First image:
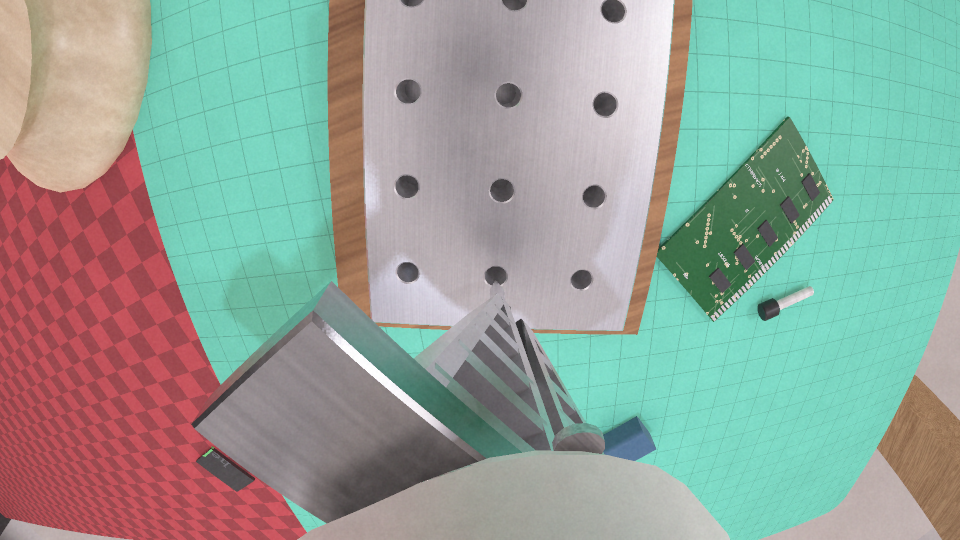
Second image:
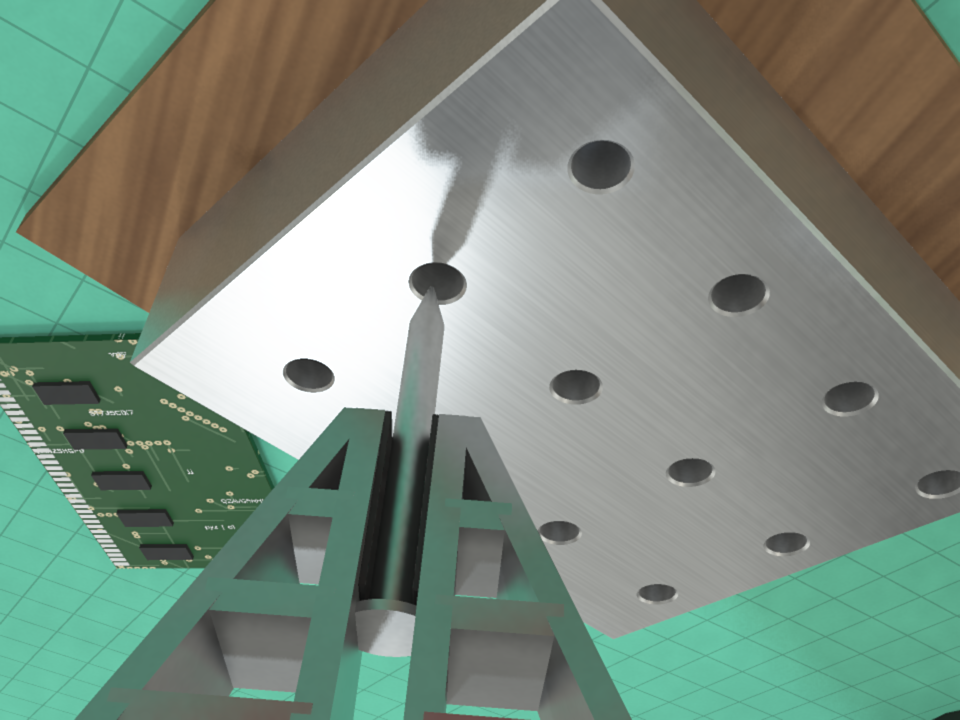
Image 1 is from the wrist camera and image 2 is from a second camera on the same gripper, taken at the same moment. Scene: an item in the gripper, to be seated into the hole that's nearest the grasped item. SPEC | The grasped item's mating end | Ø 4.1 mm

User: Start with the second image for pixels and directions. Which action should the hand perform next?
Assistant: It's lined up and straight, so slide it straight in.
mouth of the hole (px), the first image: (495, 276)
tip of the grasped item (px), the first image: (495, 281)
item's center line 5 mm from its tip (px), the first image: (496, 289)
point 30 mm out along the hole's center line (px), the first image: (501, 334)
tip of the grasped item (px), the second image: (431, 288)
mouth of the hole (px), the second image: (437, 284)
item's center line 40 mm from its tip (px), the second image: (393, 589)
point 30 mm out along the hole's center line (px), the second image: (412, 490)
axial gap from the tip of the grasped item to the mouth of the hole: 1 mm
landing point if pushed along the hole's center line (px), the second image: (432, 280)
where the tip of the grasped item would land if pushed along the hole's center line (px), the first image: (495, 279)
